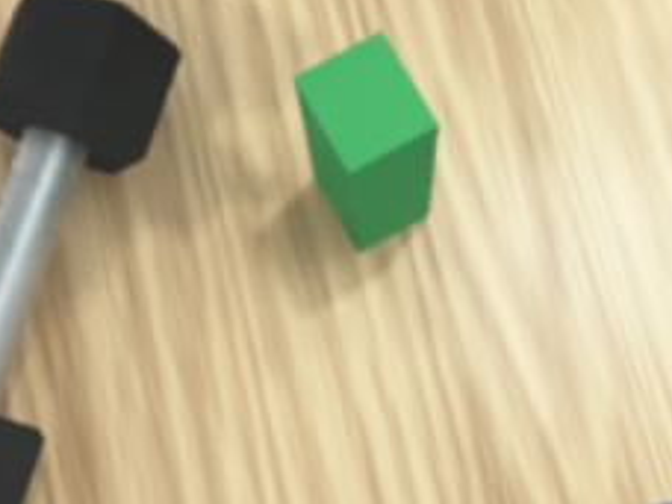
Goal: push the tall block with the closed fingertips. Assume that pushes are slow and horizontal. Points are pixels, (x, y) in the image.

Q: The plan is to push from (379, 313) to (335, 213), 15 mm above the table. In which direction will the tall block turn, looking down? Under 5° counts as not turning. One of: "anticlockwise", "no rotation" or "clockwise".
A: clockwise
